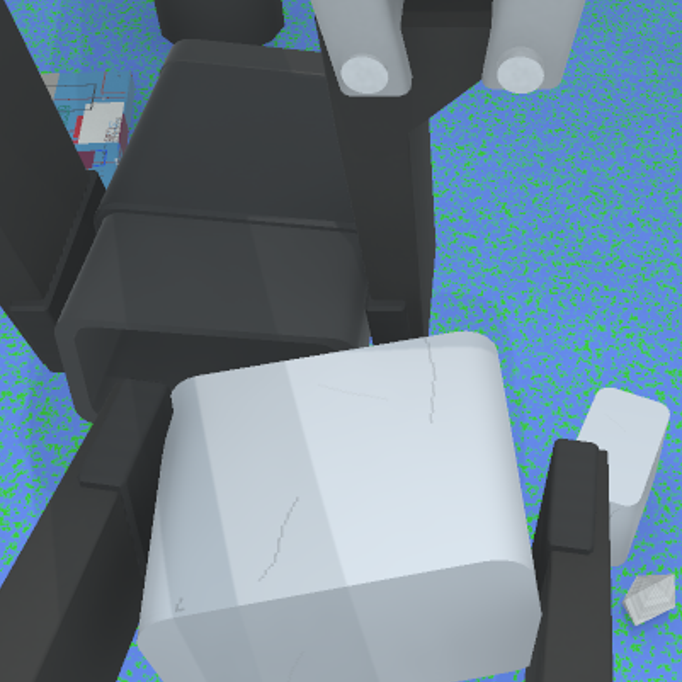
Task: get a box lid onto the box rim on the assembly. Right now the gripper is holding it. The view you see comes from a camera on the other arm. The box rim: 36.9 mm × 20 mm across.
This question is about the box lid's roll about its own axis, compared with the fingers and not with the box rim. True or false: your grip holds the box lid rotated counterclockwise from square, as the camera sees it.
True
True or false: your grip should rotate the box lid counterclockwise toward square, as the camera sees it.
False
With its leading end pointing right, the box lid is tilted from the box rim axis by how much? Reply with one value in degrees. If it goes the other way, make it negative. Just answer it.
-7.3
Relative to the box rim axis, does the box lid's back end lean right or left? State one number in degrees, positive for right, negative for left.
7.3
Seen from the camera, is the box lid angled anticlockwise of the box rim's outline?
Yes
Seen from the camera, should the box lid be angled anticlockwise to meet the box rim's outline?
No
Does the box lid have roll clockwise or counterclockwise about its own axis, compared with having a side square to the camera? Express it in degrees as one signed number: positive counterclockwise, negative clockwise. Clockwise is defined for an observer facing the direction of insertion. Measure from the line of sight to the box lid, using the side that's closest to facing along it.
11.6
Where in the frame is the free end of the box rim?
(213, 383)
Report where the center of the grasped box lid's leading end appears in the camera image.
(348, 413)
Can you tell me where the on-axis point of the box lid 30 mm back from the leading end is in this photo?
(353, 624)
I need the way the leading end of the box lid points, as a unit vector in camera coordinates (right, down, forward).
[-0.15, -0.69, 0.71]
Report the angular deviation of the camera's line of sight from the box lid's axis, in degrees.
48.8°
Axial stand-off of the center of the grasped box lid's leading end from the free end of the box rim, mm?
4.0 mm
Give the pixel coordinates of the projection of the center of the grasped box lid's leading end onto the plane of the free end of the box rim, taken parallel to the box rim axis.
(352, 390)
